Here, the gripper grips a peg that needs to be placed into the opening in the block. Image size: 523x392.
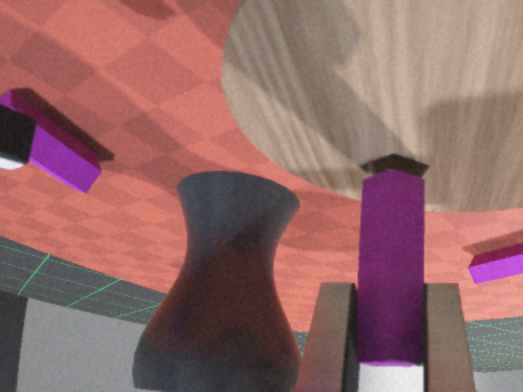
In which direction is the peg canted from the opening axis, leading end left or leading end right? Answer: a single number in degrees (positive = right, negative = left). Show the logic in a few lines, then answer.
Leading end at x=394, y=182
30 mm back along its center line: x=390, y=316
If it were straight, that would be at x=391, y=316
The difference has a component of 0.4 px left
At about 4.94 px/mm, that's 0.4 / 4.94 = 0.1 mm
Its tail end leans asin(0.1 / 30) = 0° that way
=> 0

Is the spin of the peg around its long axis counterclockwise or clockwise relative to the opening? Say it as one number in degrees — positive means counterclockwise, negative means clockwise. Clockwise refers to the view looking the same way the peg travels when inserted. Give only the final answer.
0

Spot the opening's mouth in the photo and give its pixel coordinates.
x=395, y=170

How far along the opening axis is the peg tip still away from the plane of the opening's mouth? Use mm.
2.9 mm

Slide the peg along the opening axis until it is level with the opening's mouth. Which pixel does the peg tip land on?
x=394, y=170

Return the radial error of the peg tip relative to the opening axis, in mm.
0.2
